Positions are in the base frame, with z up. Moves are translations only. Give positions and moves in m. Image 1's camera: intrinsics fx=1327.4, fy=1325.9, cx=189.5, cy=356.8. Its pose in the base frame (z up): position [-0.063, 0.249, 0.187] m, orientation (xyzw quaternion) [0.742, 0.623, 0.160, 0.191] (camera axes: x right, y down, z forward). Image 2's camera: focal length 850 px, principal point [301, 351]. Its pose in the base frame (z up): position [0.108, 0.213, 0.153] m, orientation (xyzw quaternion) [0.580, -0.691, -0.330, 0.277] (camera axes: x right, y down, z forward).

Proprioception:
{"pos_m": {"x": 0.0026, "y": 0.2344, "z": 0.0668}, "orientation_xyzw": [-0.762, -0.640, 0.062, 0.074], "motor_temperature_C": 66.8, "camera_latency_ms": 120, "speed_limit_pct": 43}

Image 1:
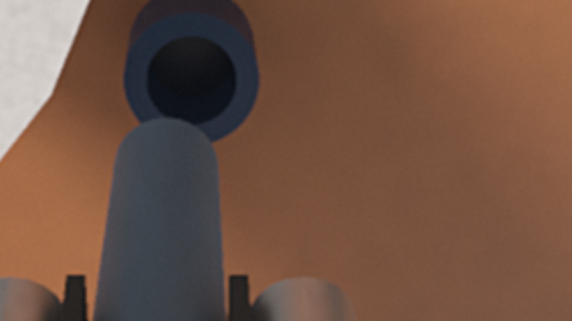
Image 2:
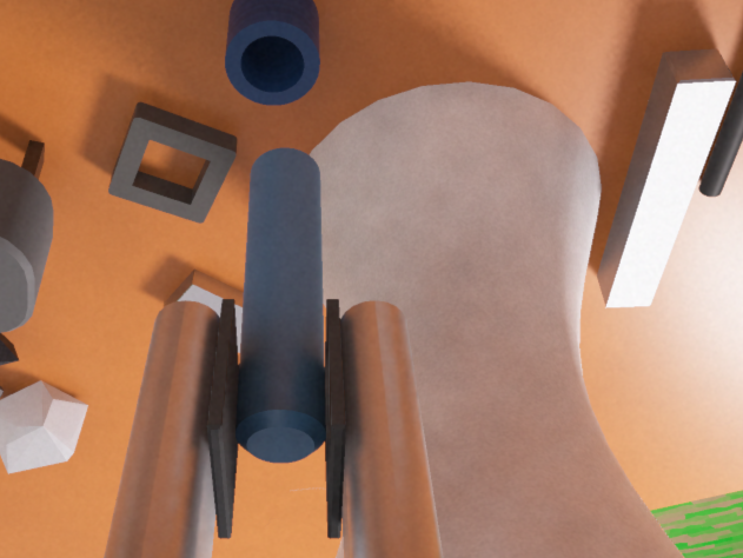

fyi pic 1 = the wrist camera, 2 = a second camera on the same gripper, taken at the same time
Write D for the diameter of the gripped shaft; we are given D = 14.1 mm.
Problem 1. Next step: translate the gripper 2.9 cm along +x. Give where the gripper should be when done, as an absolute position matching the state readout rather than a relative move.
{"x": 0.0316, "y": 0.2344, "z": 0.0668}
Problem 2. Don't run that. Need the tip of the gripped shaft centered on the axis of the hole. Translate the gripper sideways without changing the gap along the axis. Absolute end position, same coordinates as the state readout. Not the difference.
{"x": 0.0032, "y": 0.2378, "z": 0.0668}
